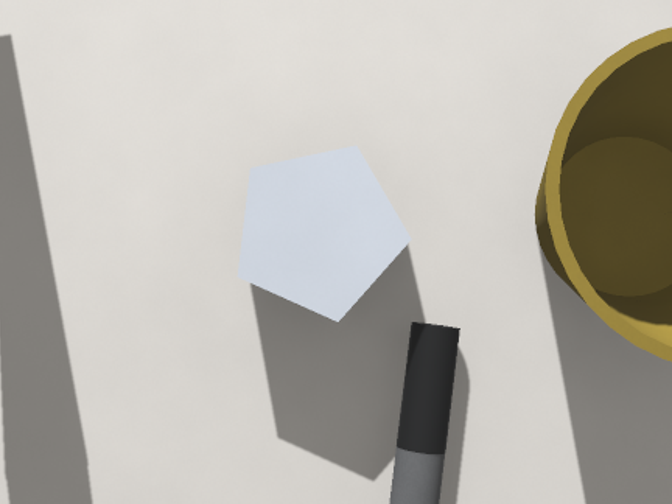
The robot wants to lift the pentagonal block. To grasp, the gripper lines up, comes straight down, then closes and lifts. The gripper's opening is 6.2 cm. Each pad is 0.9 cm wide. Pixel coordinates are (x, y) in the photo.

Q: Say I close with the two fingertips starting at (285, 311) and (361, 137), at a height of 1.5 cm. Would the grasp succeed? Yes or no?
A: Yes
